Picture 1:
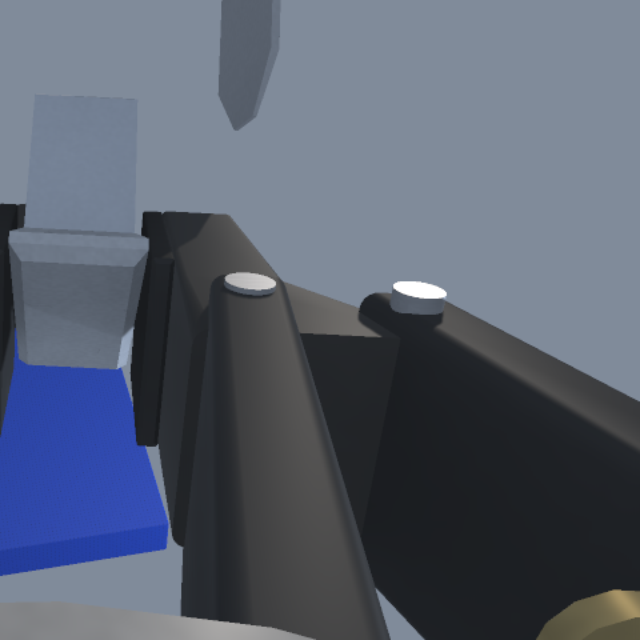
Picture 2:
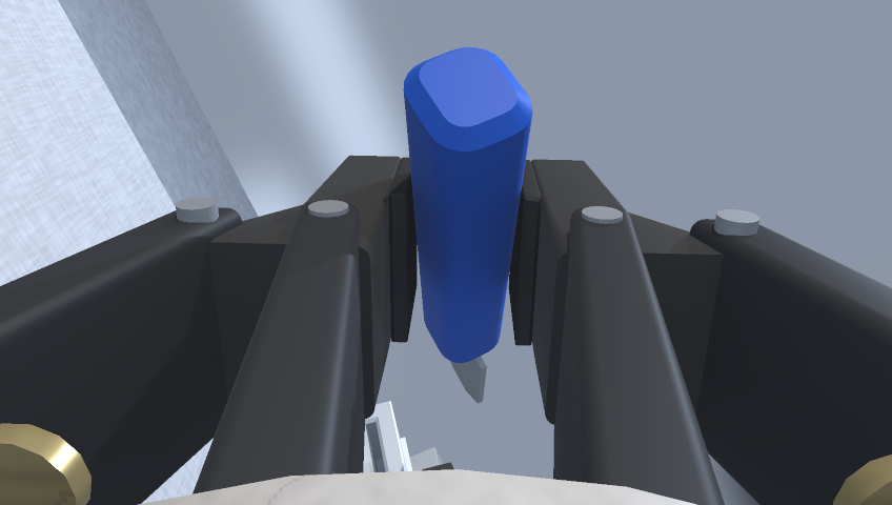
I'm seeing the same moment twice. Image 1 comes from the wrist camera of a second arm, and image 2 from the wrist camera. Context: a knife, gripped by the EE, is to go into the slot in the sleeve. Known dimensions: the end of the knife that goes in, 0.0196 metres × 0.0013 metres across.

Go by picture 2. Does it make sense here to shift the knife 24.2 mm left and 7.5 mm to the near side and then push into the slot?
No. Swing the knife's rear end 17.8 degrees to the far side, pivoting on its tip. Roll it 13.2 degrees clockwise, as seen from its rear end. Then make that move, and slide it straight in.
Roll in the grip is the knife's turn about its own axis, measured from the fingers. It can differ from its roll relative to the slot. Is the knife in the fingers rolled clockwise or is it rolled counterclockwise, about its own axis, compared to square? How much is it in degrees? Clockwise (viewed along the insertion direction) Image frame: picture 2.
29.3 degrees counterclockwise
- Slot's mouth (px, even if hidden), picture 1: (82, 166)
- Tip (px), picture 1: (245, 123)
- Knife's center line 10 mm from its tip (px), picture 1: (247, 61)
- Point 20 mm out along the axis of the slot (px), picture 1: (88, 54)
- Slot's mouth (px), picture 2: (376, 455)
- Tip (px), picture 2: (460, 378)
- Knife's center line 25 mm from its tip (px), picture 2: (461, 339)
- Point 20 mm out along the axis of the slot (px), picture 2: (363, 410)
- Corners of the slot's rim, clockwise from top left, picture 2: (364, 422), (375, 419), (389, 492), (377, 495)
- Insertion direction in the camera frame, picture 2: [0.09, 0.72, 0.68]
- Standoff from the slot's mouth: 13.9 mm
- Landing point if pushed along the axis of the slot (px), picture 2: (464, 410)
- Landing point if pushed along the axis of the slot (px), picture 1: (248, 200)
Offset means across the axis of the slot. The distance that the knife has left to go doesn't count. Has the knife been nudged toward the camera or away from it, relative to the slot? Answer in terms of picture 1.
Away from it
